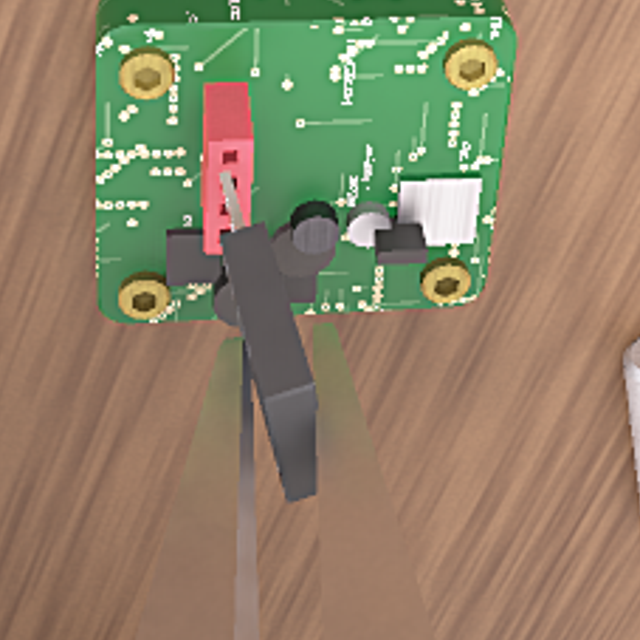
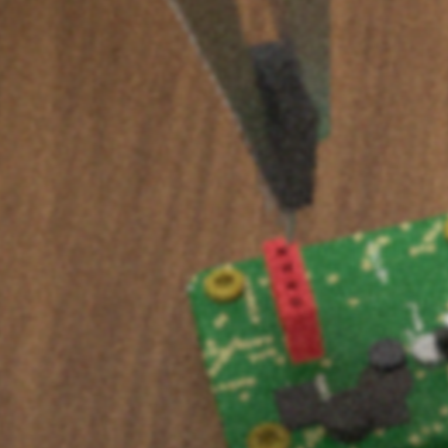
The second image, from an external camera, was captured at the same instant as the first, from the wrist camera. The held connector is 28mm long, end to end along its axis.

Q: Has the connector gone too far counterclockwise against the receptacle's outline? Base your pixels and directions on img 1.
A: Yes
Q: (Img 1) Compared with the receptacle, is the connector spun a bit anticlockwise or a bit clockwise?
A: anticlockwise
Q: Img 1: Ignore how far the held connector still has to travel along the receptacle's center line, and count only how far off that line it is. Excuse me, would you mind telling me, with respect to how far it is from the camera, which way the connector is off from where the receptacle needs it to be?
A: Too near the camera
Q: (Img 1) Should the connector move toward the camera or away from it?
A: away
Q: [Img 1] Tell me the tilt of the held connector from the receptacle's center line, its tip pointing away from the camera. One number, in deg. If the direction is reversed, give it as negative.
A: -5.4
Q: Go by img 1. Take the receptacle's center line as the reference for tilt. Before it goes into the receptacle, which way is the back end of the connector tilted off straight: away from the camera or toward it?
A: The back end is tilted 5.4° away from the camera.
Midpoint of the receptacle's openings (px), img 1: [229, 197]
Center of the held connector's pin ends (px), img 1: [232, 211]
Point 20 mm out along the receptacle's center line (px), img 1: [240, 338]
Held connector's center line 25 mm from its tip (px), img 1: [291, 415]
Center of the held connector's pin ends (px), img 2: [274, 216]
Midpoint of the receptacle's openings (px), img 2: [289, 275]
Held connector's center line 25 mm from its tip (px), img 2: [282, 95]
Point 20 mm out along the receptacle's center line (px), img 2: [271, 177]
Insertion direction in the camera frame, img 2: [0.04, 0.65, 0.76]
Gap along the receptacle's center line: 7.6 mm
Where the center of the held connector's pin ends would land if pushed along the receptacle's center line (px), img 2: [281, 253]
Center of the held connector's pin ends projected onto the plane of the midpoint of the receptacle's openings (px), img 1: [228, 162]
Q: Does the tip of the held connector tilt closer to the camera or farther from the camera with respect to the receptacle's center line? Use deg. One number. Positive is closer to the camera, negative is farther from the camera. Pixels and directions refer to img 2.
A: -3.8
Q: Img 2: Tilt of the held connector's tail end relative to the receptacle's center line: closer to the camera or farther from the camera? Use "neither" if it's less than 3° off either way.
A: Closer
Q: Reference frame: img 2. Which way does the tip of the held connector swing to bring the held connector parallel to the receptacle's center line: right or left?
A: Right
